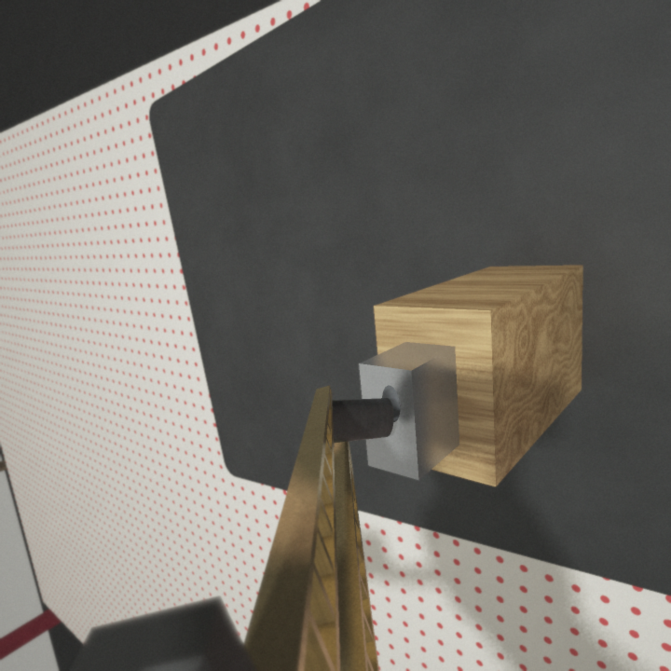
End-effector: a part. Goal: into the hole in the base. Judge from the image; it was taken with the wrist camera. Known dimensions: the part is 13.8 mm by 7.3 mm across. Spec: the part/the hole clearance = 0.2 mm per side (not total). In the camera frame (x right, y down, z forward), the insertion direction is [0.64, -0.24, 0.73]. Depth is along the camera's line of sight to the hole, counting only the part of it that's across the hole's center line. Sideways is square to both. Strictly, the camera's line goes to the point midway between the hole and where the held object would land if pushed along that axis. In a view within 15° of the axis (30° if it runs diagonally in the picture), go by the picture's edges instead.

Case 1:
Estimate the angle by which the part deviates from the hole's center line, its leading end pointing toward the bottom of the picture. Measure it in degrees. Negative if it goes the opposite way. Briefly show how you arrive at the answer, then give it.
Leading end at (386, 417)
20 mm back along its center line: (342, 421)
If it were straight, that would be at (351, 439)
The difference has a component of 20.9 px toward the top of the picture
At about 3.12 px/mm, that's 20.9 / 3.12 = 6.7 mm
Its back end leans asin(6.7 / 20) = 20° that way, so its leading end points toward the bottom of the picture
So: 20
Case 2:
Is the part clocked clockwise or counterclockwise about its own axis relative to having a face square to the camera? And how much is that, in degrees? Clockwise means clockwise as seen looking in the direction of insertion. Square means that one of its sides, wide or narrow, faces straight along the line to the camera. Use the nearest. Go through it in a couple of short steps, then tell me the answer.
Across its leading end, its midline runs from (385, 436) to (387, 398)
Square to the camera, that would run from (388, 436) to (384, 398)
So it's rolled about 11° clockwise
So: 11° clockwise
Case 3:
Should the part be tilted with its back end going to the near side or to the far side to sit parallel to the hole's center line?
near side
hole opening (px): (391, 404)
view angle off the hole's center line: 40°
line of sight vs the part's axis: 47°
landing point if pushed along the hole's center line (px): (394, 412)
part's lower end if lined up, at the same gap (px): (383, 408)
